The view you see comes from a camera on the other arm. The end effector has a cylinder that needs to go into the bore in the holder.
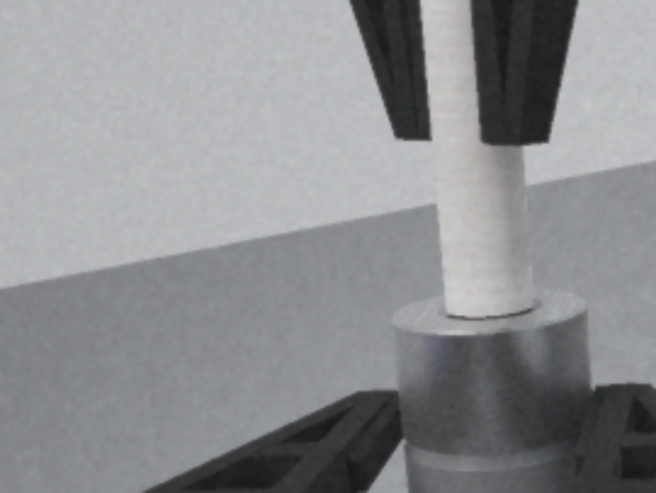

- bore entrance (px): (490, 307)
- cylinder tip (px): (490, 306)
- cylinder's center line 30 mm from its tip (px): (471, 56)
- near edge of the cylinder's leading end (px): (491, 315)
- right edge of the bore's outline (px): (535, 304)

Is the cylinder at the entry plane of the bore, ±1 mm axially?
yes
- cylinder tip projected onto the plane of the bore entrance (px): (490, 307)
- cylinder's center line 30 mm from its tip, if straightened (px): (471, 56)
